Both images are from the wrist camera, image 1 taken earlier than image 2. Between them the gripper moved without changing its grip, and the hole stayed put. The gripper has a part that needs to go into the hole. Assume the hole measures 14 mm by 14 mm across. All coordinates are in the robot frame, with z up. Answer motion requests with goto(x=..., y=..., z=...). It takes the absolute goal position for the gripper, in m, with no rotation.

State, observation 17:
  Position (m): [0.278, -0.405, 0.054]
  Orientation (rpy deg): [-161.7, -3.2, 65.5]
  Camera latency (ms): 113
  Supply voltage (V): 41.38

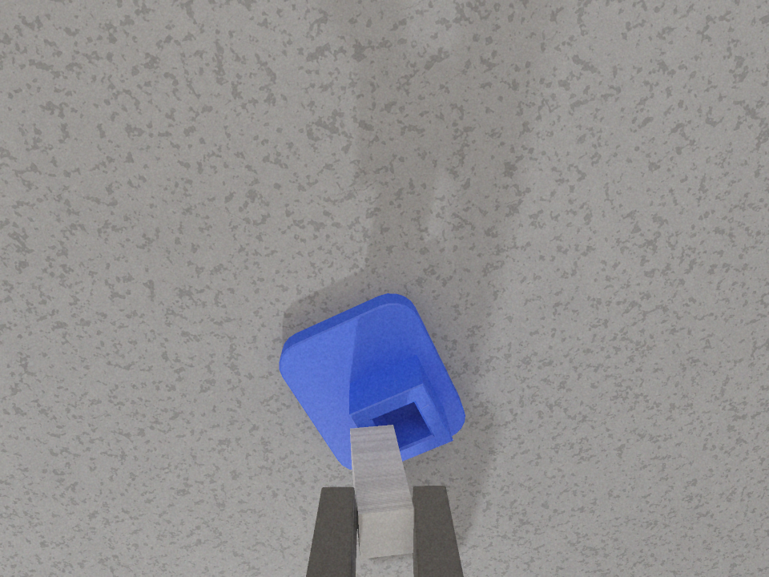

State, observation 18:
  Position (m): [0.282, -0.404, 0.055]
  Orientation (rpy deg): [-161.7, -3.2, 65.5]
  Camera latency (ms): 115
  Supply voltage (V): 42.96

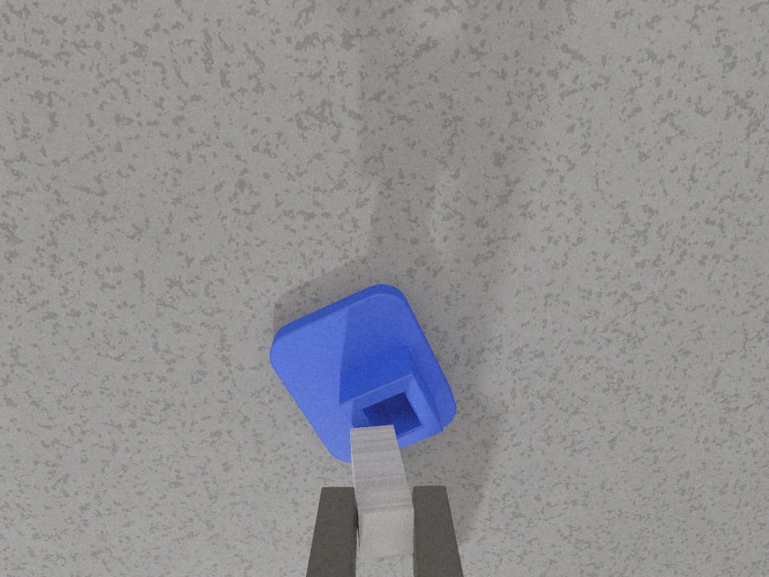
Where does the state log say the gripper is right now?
[0.282, -0.404, 0.055]
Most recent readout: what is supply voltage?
42.96 V
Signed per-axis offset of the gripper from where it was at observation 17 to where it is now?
[0.004, 0.001, 0.001]
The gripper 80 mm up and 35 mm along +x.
goto(x=0.317, y=-0.404, z=0.135)
